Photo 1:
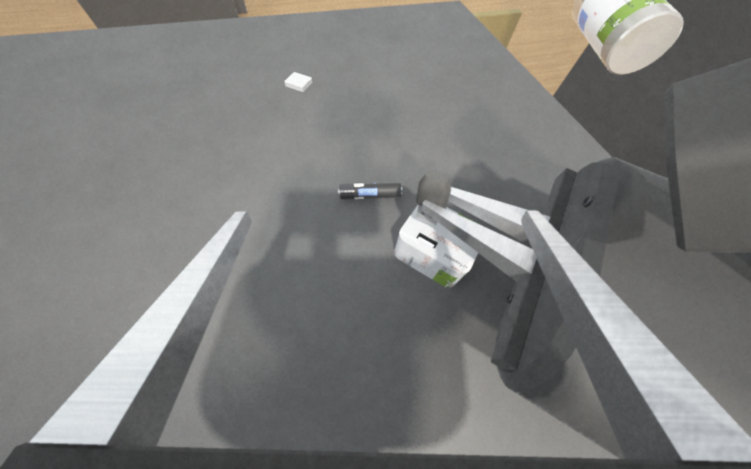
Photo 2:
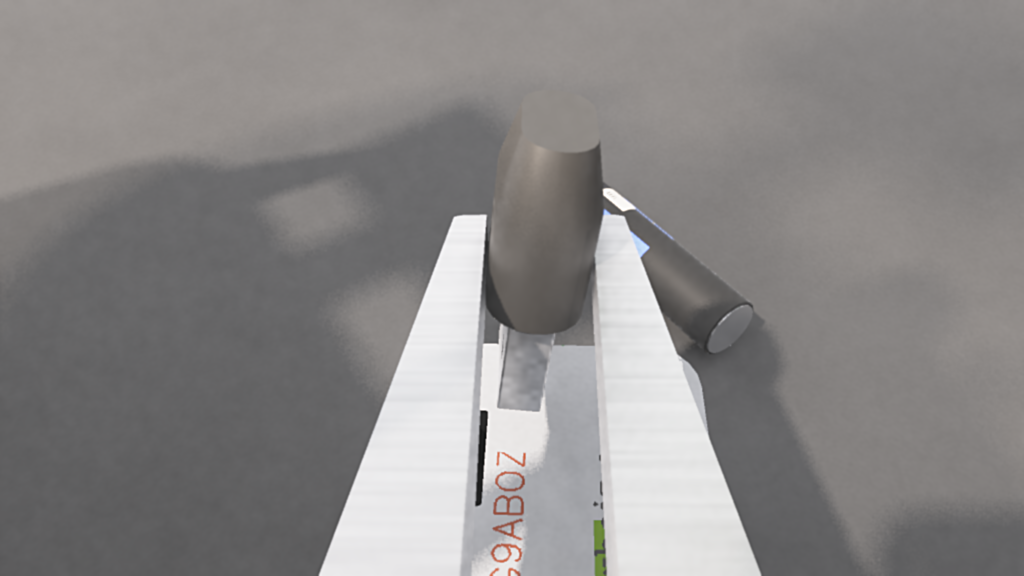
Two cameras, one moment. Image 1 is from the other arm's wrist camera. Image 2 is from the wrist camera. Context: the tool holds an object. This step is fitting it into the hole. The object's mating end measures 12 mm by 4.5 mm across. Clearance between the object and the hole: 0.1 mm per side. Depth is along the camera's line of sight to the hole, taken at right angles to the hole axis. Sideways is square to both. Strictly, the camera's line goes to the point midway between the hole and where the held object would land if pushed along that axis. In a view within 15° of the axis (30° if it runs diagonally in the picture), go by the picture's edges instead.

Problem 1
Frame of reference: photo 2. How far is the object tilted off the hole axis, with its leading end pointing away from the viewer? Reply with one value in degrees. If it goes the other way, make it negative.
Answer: -7.5
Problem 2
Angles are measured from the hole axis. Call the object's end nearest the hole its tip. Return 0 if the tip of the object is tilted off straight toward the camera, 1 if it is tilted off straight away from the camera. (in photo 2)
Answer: 0
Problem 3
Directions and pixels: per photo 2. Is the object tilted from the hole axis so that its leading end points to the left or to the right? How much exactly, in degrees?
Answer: Left, 8.4°
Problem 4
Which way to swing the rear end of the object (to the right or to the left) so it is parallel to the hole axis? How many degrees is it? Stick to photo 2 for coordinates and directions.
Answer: Left, 8.4°
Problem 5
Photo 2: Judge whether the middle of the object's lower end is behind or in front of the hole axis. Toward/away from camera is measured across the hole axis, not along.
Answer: Behind
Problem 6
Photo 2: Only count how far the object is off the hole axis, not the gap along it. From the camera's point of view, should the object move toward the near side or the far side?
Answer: Toward the near side.
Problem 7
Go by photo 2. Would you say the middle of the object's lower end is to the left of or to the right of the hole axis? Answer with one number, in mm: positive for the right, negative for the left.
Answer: +7
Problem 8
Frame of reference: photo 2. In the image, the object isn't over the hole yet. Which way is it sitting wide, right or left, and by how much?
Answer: Right, 7 mm
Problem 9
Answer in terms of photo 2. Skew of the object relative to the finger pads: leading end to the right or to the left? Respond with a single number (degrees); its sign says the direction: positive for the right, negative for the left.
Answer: -7.6
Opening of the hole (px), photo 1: [427, 240]
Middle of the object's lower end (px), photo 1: [427, 220]
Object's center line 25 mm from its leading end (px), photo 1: [435, 184]
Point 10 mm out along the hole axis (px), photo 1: [431, 231]
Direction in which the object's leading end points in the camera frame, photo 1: [0.00, 0.64, 0.77]
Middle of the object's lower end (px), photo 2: [518, 370]
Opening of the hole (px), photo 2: [464, 455]
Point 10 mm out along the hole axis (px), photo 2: [457, 403]
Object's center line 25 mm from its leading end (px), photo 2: [551, 169]
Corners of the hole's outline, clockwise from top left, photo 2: [448, 409], [488, 410], [481, 506], [437, 505]
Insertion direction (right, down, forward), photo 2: [0.02, 0.68, 0.73]
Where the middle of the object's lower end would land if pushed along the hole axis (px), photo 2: [520, 417]
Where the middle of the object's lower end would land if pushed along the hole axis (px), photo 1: [423, 228]
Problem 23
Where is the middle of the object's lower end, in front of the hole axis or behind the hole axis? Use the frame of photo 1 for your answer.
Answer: Behind
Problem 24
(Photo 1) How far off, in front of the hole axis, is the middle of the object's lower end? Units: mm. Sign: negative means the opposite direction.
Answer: -7
